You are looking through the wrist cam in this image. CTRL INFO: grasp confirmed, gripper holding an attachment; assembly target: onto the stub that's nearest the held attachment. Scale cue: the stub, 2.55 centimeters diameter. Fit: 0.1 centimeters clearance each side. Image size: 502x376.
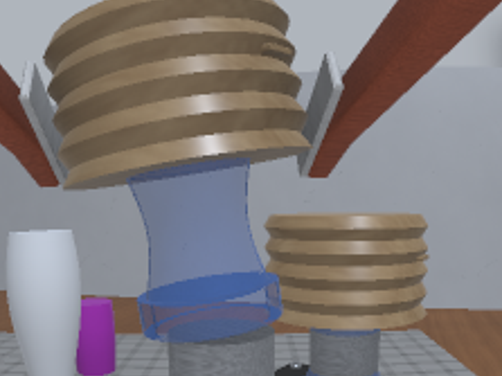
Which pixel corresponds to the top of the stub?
(220, 330)
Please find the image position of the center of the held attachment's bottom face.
(212, 321)
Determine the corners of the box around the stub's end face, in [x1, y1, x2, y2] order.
[167, 318, 274, 345]
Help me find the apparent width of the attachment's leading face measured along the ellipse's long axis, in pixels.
141 px
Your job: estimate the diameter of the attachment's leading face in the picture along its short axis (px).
34 px
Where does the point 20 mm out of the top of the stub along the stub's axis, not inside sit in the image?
(218, 246)
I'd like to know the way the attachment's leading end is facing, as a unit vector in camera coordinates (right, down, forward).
[0.16, 0.98, 0.14]
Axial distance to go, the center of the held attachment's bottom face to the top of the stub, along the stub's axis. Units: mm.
2.3 mm
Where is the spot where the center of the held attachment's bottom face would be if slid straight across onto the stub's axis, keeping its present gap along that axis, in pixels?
(220, 321)
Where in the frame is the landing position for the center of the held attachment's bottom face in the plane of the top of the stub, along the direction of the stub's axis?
(213, 330)
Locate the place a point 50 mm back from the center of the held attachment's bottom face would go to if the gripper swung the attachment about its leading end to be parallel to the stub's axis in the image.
(206, 107)
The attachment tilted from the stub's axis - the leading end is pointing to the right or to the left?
right
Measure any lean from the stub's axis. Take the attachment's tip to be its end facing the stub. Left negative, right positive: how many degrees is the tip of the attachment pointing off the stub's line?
7°
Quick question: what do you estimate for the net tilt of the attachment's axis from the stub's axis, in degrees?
7 deg
